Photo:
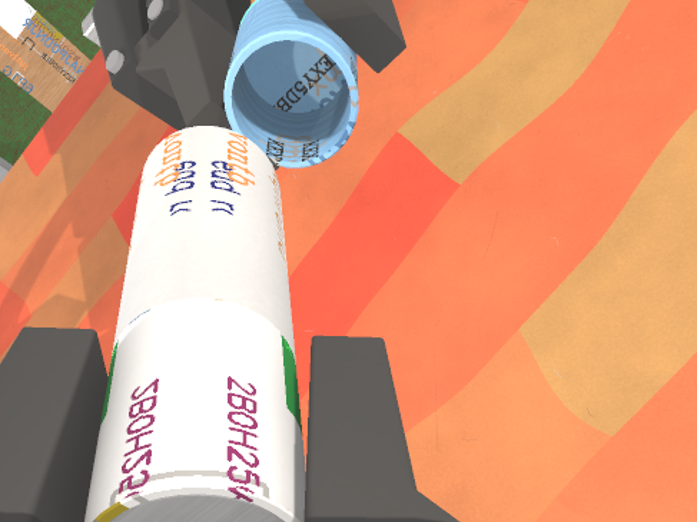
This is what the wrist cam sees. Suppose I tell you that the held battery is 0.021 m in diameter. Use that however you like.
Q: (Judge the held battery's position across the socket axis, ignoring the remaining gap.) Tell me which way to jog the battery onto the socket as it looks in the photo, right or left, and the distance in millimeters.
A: Right, 10.6 millimeters
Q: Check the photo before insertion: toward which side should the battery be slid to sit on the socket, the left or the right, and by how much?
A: The right, 10.6 mm
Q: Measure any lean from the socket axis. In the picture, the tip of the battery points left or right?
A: left
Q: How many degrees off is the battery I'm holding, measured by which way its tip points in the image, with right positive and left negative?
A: -5°
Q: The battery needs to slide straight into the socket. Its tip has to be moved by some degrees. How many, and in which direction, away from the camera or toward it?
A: 2 degrees, toward the camera.
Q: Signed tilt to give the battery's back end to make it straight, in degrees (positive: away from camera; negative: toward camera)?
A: +2°
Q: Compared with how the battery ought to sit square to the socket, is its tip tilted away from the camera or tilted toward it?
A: Away from the camera
